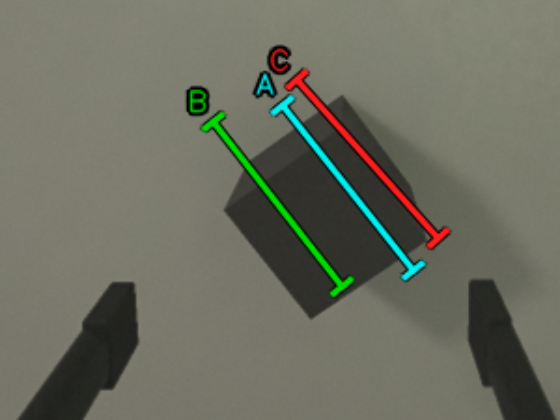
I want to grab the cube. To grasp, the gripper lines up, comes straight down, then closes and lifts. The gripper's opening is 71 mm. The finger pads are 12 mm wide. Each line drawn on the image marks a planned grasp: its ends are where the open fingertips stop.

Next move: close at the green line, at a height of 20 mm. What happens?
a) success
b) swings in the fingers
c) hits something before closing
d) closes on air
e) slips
a
